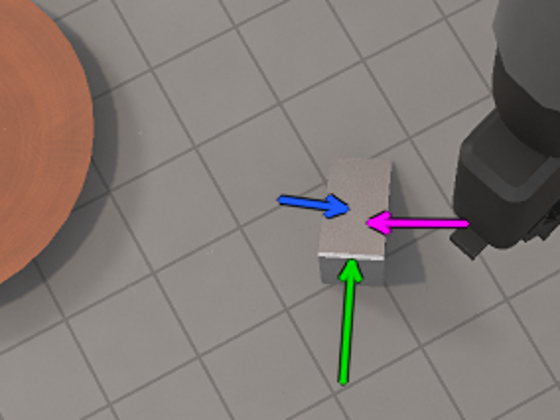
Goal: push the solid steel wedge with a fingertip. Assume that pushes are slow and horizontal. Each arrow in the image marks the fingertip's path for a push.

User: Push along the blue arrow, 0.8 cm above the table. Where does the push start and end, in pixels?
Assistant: From (281, 199) to (344, 208)

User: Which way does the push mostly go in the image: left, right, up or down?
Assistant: right

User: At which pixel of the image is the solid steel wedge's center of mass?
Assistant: (355, 230)

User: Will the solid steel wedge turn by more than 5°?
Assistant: Yes
